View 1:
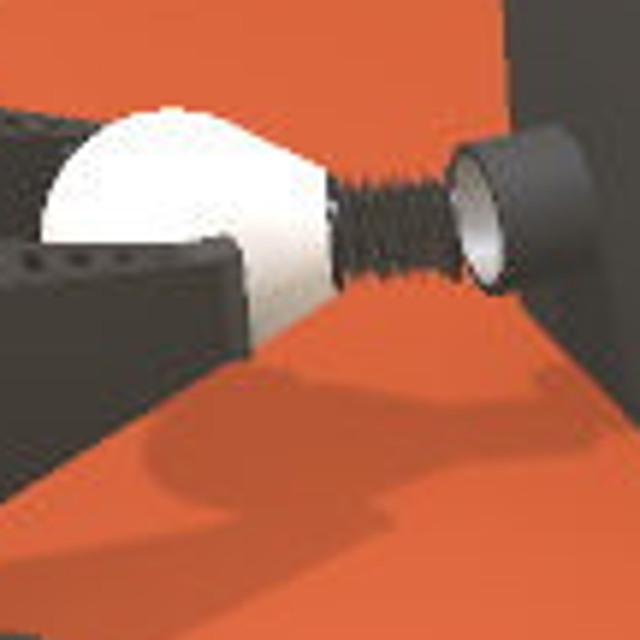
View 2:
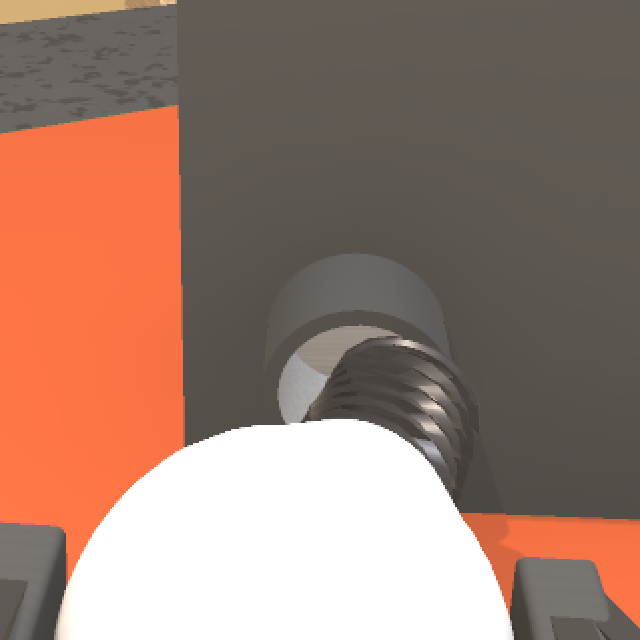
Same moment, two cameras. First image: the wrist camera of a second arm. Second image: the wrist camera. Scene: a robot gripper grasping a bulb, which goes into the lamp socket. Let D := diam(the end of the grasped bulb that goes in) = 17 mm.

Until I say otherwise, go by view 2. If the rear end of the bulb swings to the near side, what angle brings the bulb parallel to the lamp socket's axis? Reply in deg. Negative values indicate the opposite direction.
-2
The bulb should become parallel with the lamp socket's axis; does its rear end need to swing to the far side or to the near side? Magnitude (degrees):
2° to the far side
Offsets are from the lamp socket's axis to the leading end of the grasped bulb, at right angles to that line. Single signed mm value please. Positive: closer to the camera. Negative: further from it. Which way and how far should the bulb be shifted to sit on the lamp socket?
-1.8
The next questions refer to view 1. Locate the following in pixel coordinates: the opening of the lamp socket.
(476, 220)
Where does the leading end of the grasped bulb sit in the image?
(457, 223)
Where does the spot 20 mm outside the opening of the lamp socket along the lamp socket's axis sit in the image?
(337, 249)
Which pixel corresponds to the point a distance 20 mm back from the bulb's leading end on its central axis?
(308, 234)
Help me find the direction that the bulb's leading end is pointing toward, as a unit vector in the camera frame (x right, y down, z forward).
[1.00, -0.07, 0.04]
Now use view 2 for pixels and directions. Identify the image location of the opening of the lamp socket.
(358, 396)
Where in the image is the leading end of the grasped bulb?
(405, 403)
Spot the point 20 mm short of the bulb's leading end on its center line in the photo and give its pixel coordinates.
(350, 519)
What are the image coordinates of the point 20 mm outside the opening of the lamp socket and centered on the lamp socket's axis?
(363, 516)
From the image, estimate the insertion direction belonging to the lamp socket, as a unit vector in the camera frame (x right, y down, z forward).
[0.06, -0.30, 0.95]
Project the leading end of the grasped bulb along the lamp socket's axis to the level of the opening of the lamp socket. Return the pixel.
(402, 380)
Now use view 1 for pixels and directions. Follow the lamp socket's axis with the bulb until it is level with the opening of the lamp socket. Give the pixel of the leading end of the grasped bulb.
(488, 217)
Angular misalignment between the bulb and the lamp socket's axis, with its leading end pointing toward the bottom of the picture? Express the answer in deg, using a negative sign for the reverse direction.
8
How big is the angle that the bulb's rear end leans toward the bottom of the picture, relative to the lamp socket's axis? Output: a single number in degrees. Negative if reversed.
-8
